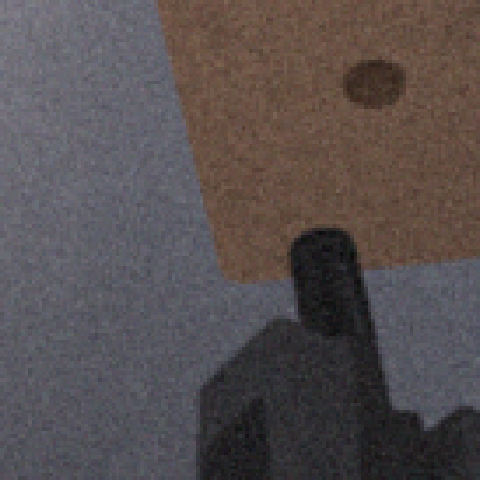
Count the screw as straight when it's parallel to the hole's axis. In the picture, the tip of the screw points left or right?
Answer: left

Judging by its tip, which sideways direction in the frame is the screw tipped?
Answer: Left

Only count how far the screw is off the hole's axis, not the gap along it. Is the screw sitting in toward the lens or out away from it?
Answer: out

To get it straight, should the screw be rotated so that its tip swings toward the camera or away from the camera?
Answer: Away from the camera

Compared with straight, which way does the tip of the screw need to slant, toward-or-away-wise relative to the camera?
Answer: Away from the camera

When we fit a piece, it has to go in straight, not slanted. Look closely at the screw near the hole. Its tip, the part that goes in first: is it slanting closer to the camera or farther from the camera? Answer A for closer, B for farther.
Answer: A

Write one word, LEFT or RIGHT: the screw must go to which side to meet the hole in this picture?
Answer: RIGHT

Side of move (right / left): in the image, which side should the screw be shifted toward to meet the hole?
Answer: Right

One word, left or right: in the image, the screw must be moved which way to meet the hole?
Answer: right
